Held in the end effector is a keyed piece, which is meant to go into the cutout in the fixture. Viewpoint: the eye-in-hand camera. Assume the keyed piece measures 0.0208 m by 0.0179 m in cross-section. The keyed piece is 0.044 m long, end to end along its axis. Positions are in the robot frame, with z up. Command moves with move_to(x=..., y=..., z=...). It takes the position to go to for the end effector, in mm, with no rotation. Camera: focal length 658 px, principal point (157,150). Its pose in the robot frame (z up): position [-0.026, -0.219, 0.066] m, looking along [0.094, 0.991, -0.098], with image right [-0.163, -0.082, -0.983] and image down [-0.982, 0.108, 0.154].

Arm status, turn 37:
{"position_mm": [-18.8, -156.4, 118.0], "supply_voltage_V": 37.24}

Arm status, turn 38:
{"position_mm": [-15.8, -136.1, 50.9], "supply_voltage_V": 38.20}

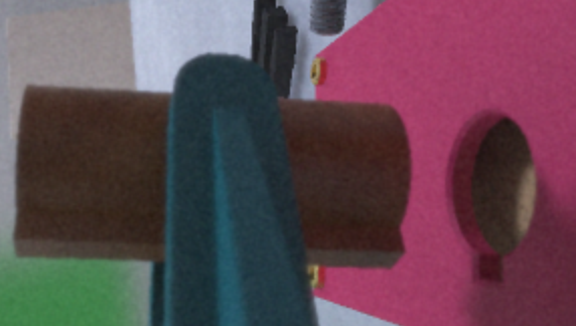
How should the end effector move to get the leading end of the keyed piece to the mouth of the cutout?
move_to(x=-19.4, y=-135.3, z=36.8)

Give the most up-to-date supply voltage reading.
38.20 V

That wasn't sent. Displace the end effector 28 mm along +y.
move_to(x=-15.8, y=-108.1, z=50.9)
